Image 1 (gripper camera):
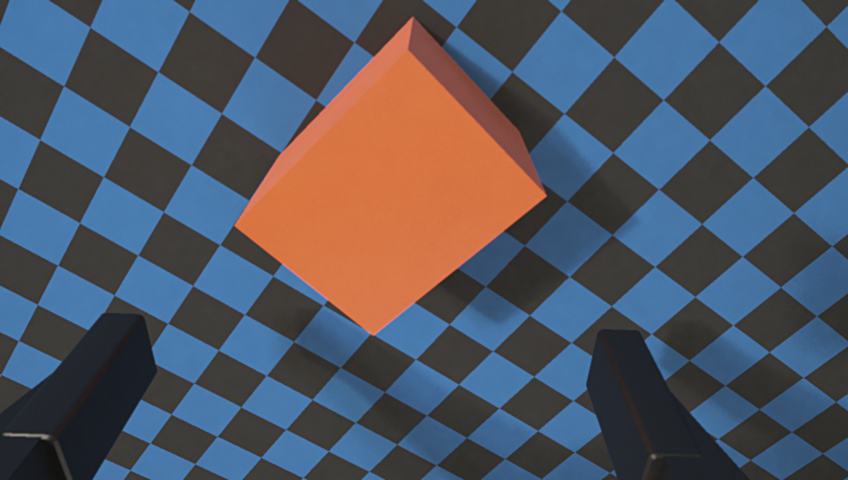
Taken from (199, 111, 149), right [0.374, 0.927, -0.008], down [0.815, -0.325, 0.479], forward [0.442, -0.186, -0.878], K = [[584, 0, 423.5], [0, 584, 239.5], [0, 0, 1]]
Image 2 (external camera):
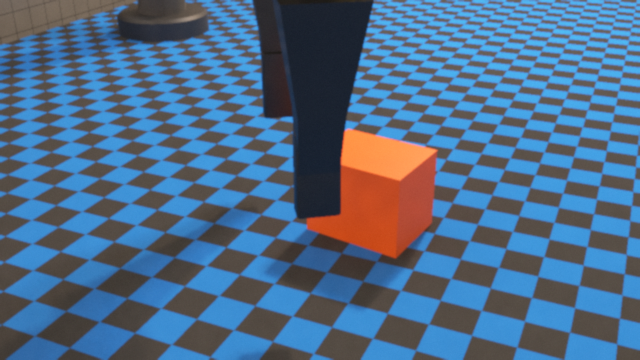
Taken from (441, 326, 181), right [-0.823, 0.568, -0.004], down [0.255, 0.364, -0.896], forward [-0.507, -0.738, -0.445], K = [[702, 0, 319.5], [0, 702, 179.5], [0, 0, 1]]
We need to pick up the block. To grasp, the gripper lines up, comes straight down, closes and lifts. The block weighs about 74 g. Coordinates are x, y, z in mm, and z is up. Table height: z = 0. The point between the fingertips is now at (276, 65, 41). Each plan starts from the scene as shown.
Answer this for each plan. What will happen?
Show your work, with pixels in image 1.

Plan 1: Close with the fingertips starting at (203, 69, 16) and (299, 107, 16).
Open fingertips: (257, 26) and (550, 311)
Their height above the table: 16 mm
Way in: clear.
The fingers overlap it by 25 mm from their tips.
Width at the pads: 39 mm
Once gripped, the pads press on it head-on.
Weight: about 74 g
Center of mass: (393, 172), 1 mm horizontally from the middle of where it's gripped
The pads can hold that.
Answer: It's held firmly, and lifts cleanly.

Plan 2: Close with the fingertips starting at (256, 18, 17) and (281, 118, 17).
Open fingertips: (188, 290) and (573, 246)
Their height above the table: 17 mm
Way in: clear.
The fingers overlap it by 24 mm from their tips.
They meet a corner or a slope.
That's too steep for friction to hold.
Answer: It slips out as the fingers close.

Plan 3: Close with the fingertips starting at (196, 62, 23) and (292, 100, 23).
Open fingertips: (202, 10) and (523, 313)
Their height above the table: 23 mm
Way in: clear.
The fingers overlap it by 18 mm from their tips.
Width at the pads: 39 mm
Once gripped, the pads press on it head-on.
Weight: about 74 g
Center of mass: (393, 172), 2 mm horizontally from the middle of where it's gripped
The pads can hold that.
Answer: It's held firmly, and lifts cleanly.

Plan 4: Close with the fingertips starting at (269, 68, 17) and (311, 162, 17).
Open fingertips: (379, 272) and (767, 285)
Their height above the table: 17 mm
Way in: a finger hits the block at (369, 297).
Answer: A finger hits the block on the way in.

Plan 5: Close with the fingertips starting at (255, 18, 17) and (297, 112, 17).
Open fingertips: (189, 287) and (569, 300)
Their height above the table: 17 mm
Way in: clear.
The fingers overlap it by 24 mm from their tips.
They meet a corner or a slope.
That's too steep for friction to hold.
Answer: It slips out as the fingers close.

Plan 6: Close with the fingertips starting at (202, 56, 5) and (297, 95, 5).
Open fingertips: (218, 35) and (502, 296)
Their height above the table: 5 mm
Way in: clear.
The fingers overlap it by 36 mm from their tips.
Width at the pads: 39 mm
Once gripped, the pads press on it head-on.
Weight: about 74 g
Center of mass: (393, 172), 10 mm horizontally from the middle of where it's gripped
The pads can hold that.
Answer: It's held firmly, and lifts cleanly.
